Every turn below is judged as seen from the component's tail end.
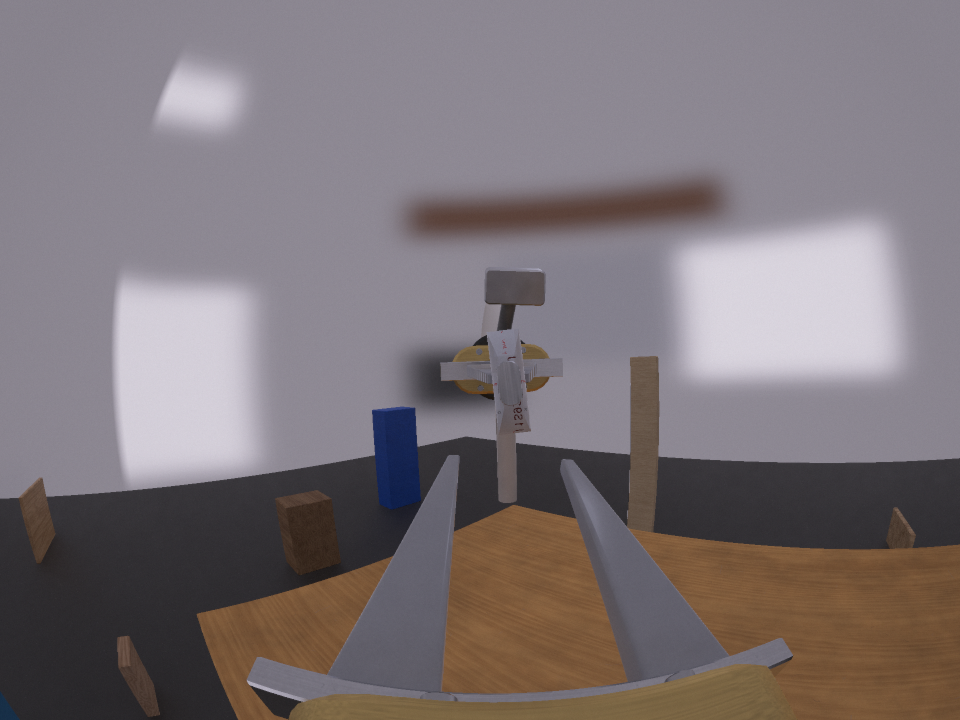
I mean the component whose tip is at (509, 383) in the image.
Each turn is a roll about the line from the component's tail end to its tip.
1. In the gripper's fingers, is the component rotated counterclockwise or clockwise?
clockwise
